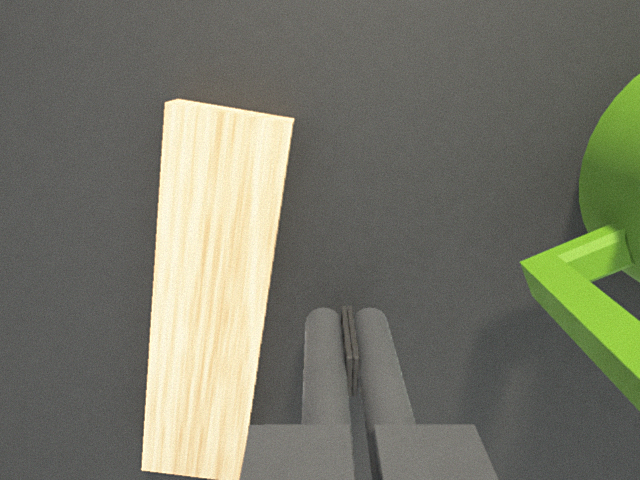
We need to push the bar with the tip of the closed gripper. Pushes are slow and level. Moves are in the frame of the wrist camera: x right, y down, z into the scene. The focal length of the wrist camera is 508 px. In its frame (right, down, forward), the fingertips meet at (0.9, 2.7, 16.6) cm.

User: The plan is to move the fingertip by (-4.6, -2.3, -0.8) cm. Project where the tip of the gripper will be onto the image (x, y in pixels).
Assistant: (199, 254)

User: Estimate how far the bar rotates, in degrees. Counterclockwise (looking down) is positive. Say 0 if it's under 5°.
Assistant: 29

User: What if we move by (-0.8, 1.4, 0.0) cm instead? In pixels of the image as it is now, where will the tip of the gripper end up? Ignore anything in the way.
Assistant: (322, 366)

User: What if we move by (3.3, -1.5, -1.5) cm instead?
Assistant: (458, 279)
